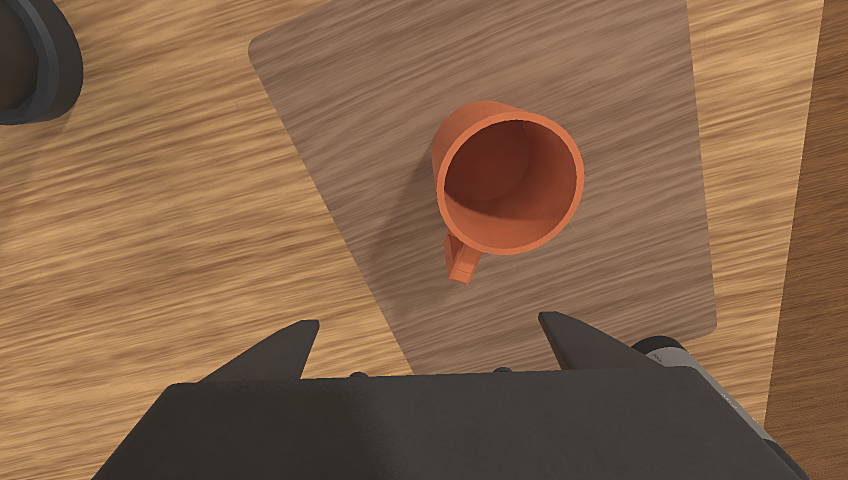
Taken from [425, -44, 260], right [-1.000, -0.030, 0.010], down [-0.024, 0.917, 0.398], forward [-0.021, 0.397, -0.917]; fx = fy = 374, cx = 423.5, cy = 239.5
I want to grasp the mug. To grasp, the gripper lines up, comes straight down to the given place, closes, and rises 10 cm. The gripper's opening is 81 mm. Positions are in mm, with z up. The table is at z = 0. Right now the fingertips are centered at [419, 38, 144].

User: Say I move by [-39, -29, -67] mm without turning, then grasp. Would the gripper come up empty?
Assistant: No

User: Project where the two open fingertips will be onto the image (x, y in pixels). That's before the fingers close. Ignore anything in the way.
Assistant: [425, 197] and [585, 192]

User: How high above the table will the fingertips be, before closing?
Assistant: 77 mm

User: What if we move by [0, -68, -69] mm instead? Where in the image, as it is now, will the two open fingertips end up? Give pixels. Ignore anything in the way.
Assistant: [343, 113] and [517, 107]

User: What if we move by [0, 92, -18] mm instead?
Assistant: [342, 450] and [500, 444]
